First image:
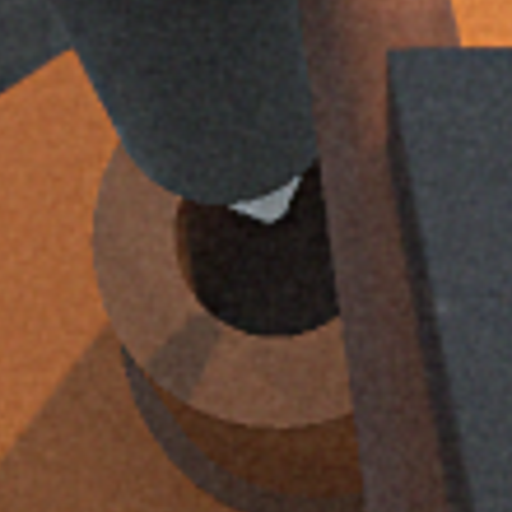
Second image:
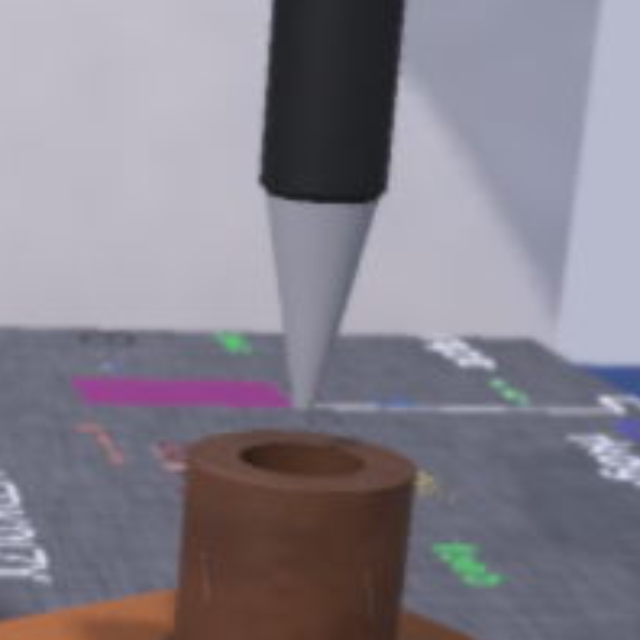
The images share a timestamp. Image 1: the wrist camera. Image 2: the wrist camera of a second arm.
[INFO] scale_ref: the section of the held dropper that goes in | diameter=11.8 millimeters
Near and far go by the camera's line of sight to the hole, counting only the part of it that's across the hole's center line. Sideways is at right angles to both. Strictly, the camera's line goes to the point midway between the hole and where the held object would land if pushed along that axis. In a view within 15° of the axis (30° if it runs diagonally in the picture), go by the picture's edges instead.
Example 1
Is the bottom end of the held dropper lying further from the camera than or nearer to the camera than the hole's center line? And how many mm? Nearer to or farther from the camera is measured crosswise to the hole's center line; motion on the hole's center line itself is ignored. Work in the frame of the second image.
0 mm

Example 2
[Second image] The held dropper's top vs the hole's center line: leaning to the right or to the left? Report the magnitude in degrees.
Left, 1°
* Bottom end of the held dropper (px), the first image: (269, 202)
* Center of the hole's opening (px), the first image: (275, 232)
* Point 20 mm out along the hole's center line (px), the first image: (236, 143)
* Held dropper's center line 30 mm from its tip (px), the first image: (209, 52)
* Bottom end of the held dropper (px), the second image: (304, 406)
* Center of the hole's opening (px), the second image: (301, 459)
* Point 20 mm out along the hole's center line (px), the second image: (318, 276)
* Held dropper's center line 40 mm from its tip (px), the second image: (337, 21)
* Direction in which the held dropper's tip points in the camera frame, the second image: [-0.04, 0.94, 0.34]
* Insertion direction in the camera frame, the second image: [-0.05, 0.94, 0.34]
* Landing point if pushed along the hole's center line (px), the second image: (299, 460)
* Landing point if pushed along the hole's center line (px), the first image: (280, 227)
